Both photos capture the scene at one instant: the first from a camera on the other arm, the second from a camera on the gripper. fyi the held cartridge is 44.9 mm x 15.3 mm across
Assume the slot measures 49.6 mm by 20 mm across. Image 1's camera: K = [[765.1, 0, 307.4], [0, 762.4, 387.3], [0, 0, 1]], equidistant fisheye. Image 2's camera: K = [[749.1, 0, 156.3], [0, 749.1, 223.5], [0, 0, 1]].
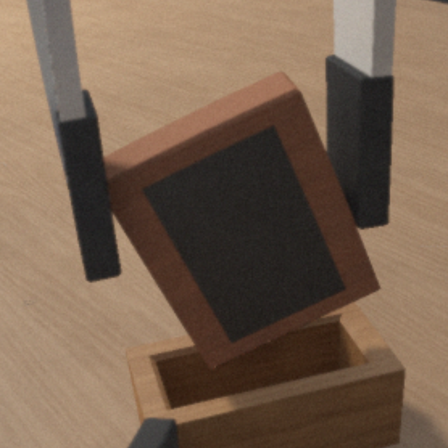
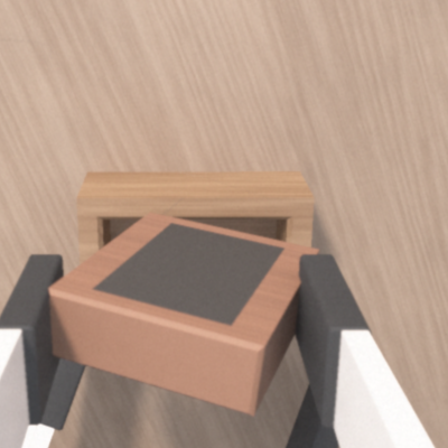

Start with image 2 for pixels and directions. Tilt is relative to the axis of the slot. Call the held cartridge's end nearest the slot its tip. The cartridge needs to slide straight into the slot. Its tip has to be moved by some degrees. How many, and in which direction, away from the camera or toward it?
3.7 degrees, toward the camera.
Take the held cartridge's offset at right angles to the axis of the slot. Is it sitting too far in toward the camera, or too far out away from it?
Too far in toward the camera
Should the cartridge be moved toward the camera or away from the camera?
away from the camera
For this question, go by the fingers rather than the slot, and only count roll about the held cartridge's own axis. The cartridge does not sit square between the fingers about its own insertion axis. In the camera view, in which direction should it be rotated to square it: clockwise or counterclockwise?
Counterclockwise
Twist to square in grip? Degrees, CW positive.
-5.9°
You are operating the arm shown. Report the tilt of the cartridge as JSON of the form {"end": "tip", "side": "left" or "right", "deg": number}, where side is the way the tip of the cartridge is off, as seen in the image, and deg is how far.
{"end": "tip", "side": "right", "deg": 20.1}
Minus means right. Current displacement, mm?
-9 mm
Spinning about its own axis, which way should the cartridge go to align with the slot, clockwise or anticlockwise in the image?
It should go anticlockwise.
